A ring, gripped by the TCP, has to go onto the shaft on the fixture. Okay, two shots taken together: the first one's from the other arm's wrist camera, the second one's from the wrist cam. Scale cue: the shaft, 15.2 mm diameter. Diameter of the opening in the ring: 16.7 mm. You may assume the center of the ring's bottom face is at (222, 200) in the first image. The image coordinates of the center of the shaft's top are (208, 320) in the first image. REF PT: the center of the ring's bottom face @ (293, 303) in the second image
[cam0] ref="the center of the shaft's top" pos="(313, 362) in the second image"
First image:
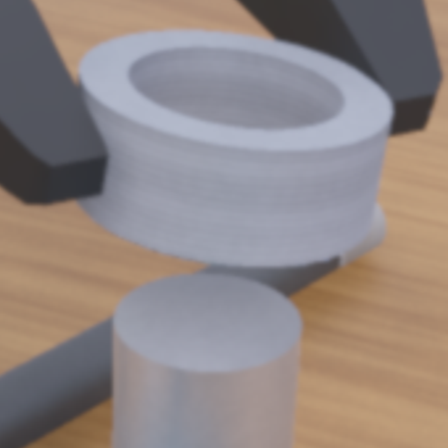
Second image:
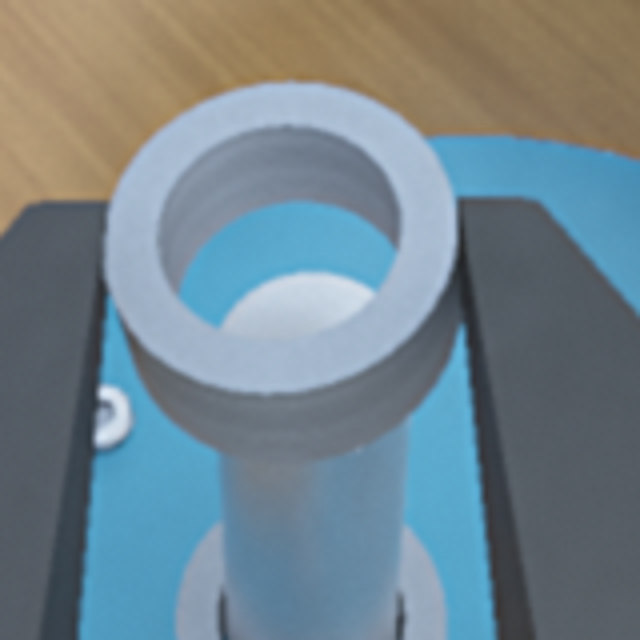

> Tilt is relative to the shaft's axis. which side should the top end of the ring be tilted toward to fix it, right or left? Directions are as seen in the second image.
right

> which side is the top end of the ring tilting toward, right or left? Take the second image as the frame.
left

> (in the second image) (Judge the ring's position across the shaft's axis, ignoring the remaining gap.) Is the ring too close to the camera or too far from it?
Too close

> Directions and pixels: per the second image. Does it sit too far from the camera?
No.

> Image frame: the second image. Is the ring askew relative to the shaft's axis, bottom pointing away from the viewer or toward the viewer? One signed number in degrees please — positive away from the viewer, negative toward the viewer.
1
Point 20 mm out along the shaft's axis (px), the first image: (217, 93)
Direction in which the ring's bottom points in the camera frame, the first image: [-0.16, 0.87, 0.48]
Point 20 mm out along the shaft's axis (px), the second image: (315, 204)
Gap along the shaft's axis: 0.0100 m
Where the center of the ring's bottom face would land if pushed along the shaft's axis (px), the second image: (293, 378)
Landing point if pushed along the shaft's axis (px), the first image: (217, 308)

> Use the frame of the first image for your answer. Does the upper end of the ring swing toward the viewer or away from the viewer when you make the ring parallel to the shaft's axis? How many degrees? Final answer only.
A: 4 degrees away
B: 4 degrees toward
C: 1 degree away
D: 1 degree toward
B
